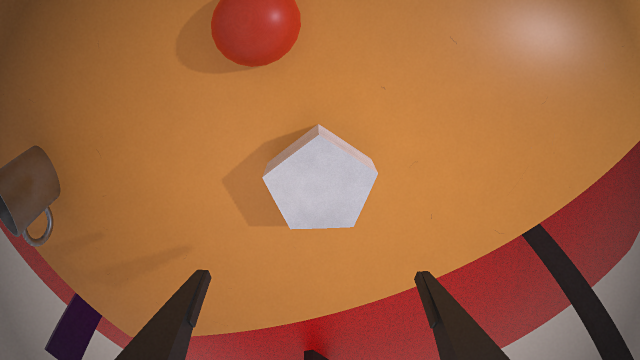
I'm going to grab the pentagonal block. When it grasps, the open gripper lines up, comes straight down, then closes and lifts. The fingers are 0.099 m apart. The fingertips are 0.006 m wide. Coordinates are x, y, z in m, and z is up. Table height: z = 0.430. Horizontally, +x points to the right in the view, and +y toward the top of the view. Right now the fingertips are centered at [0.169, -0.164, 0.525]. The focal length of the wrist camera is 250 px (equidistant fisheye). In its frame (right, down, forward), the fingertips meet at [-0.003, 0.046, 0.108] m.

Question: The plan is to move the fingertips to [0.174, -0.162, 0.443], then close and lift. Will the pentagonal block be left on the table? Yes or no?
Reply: No

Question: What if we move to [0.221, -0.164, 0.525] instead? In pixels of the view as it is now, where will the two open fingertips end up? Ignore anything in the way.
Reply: [319, 278] and [496, 261]

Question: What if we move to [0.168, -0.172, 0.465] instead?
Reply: [239, 211] and [384, 213]

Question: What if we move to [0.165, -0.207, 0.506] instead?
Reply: [232, 291] and [385, 293]

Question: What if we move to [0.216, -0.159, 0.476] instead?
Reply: [308, 206] and [457, 205]

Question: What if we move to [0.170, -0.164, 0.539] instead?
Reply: [205, 296] and [425, 296]

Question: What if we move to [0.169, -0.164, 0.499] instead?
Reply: [224, 238] and [401, 239]

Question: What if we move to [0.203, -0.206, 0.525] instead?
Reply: [287, 320] and [446, 308]

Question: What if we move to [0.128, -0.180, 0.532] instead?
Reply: [153, 292] and [331, 311]
